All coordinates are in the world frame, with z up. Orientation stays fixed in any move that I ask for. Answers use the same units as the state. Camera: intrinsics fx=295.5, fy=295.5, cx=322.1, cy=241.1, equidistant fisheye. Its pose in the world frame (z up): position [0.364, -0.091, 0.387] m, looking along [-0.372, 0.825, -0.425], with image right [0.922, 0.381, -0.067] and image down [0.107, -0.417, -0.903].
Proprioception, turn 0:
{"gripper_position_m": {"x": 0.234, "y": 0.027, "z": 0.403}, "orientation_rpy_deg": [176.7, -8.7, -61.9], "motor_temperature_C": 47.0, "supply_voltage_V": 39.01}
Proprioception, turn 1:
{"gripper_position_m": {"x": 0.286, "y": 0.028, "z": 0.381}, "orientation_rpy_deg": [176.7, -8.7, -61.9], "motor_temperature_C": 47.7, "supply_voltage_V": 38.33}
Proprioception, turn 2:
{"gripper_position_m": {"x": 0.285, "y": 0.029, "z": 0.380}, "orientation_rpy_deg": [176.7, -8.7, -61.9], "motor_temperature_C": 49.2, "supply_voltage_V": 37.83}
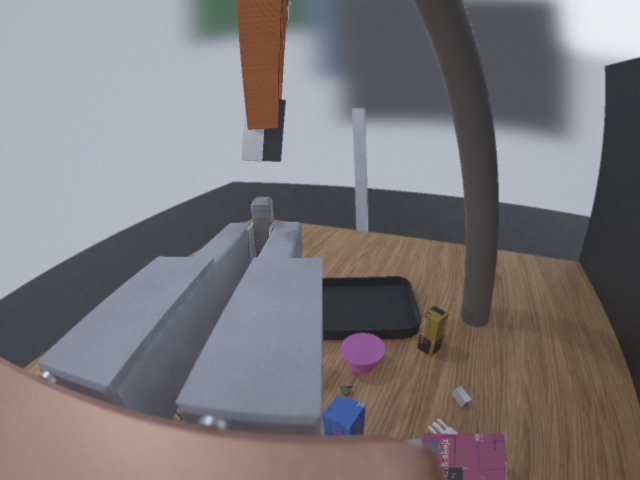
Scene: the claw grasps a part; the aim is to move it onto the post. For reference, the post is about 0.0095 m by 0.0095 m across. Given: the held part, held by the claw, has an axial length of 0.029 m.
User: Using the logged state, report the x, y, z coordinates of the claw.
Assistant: {"x": 0.285, "y": 0.029, "z": 0.380}
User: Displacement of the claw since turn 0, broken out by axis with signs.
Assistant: {"x": 0.051, "y": 0.002, "z": -0.023}
